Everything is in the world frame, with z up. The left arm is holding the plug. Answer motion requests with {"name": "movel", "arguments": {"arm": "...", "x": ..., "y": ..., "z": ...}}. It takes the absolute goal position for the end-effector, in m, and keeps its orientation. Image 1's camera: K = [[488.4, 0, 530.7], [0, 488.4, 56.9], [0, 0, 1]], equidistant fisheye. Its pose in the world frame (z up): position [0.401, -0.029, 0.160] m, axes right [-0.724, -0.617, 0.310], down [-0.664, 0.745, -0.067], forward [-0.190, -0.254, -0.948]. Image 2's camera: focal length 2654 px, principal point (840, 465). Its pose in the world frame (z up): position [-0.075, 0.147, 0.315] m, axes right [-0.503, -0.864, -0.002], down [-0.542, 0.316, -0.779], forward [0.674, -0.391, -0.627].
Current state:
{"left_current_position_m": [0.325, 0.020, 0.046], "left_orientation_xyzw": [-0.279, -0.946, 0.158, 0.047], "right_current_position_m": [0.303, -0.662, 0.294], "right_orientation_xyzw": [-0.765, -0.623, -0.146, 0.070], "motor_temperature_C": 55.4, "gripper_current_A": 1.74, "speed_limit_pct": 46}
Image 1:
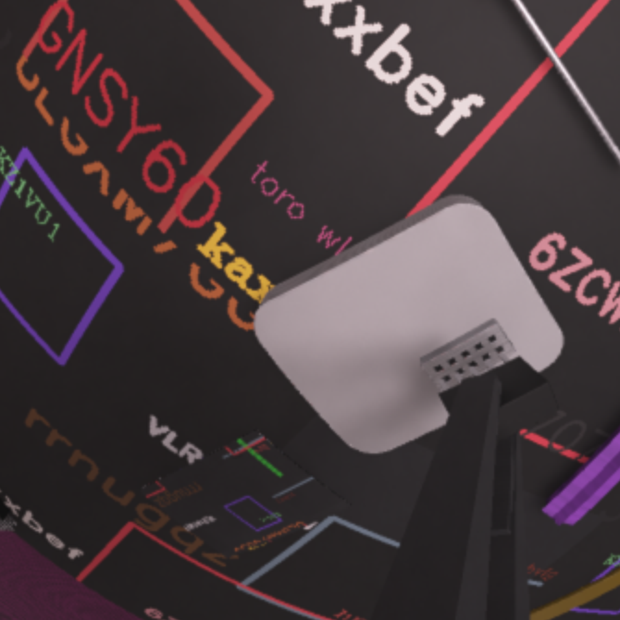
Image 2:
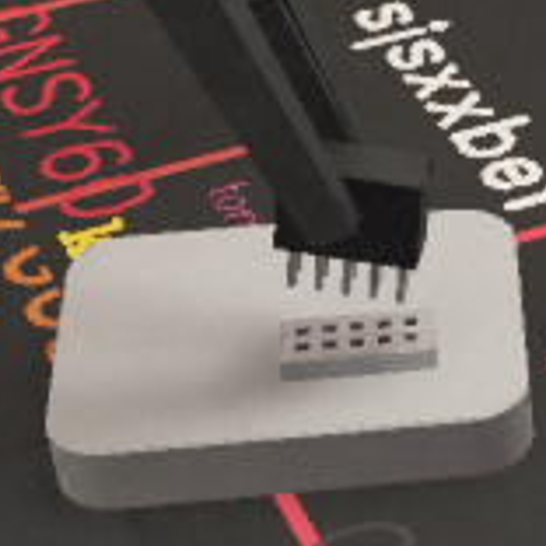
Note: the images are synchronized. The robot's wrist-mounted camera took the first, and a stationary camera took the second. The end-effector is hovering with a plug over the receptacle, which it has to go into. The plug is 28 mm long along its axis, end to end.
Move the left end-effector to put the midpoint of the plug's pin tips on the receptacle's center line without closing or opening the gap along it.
{"name": "movel", "arguments": {"arm": "left", "x": 0.324, "y": 0.020, "z": 0.046}}
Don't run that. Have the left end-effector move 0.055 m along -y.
{"name": "movel", "arguments": {"arm": "left", "x": 0.325, "y": -0.035, "z": 0.046}}
